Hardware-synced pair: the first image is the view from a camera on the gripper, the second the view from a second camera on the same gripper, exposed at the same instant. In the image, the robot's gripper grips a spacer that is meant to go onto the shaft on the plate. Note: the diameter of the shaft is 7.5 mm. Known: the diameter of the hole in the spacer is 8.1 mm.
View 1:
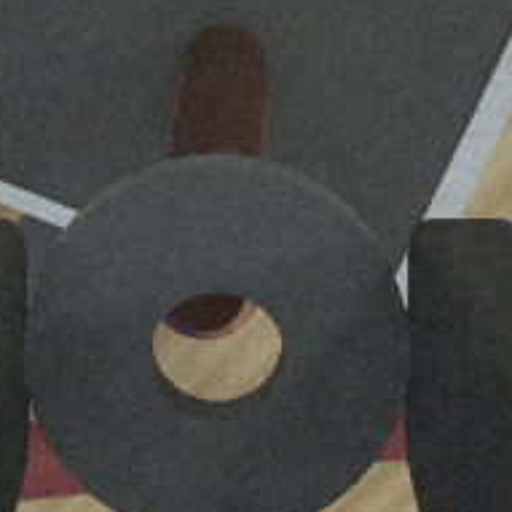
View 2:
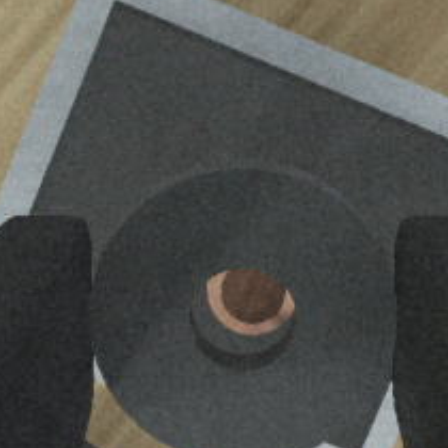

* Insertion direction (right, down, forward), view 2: [-0.03, -0.12, 0.99]
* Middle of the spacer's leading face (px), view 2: (243, 304)
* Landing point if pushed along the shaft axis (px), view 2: (240, 292)
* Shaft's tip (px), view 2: (253, 291)
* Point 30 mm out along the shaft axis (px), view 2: (269, 356)

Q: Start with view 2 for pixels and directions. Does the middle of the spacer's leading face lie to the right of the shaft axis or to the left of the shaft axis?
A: Left

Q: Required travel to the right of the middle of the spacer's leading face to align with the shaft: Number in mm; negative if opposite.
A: 1.0

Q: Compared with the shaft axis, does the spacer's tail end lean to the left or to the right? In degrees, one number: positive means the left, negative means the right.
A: 2
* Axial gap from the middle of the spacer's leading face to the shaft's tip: 7.1 mm
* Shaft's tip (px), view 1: (204, 293)

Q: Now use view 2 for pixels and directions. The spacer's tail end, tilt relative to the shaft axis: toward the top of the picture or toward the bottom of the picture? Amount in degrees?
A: Down, 8°

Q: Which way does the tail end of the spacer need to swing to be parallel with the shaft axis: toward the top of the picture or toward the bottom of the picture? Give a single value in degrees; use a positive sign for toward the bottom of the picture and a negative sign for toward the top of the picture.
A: -8
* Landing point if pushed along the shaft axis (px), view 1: (220, 293)

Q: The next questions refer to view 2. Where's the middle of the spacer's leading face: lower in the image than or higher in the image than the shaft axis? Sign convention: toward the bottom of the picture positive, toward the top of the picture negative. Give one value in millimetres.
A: 0.0
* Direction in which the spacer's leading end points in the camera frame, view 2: [0.00, -0.25, 0.97]
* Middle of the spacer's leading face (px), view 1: (217, 338)
